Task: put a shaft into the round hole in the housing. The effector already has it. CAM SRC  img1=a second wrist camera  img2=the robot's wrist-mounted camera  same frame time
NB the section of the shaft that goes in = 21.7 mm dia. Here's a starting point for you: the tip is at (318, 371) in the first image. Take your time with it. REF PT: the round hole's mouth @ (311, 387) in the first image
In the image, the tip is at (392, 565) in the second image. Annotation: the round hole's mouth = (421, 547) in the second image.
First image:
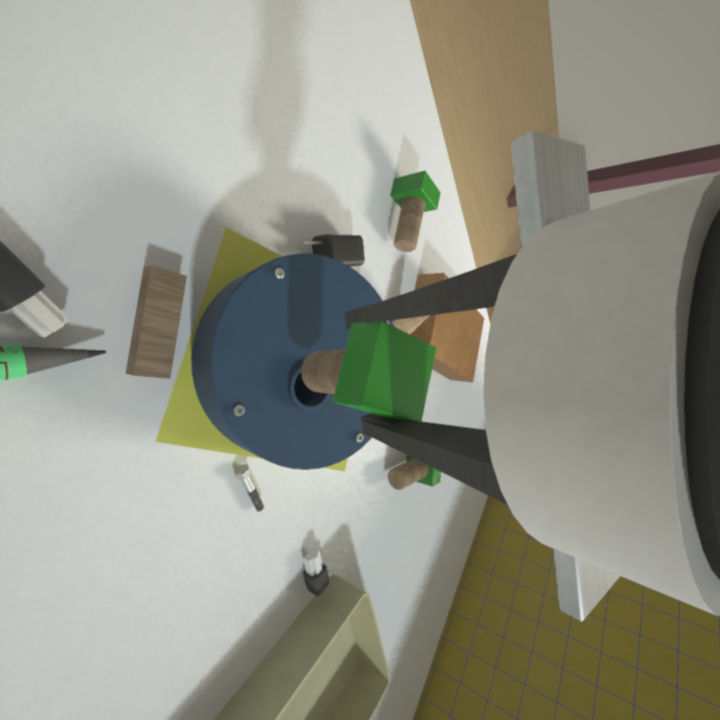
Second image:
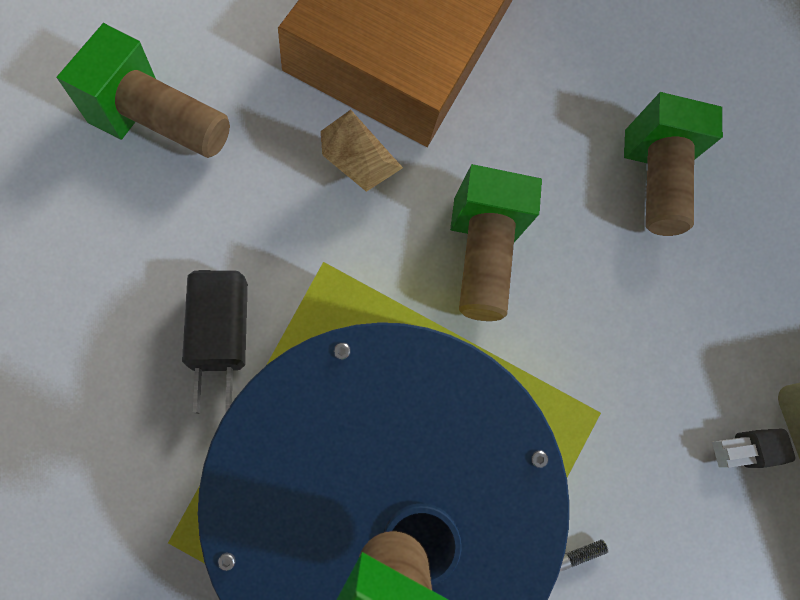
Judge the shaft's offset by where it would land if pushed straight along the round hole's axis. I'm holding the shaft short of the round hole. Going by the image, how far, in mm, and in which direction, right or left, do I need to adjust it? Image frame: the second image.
9.4 mm, right
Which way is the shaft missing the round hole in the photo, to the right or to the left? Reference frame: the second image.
It's missing it to the left.
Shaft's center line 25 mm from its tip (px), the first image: (345, 372)
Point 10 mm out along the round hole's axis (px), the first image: (321, 387)
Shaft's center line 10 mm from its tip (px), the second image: (392, 580)
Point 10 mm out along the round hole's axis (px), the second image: (423, 560)
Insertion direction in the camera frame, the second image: [-0.01, 0.04, 1.00]
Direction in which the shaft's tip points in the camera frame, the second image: [-0.01, 0.04, 1.00]
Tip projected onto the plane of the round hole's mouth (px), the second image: (393, 549)
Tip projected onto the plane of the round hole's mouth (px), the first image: (307, 371)
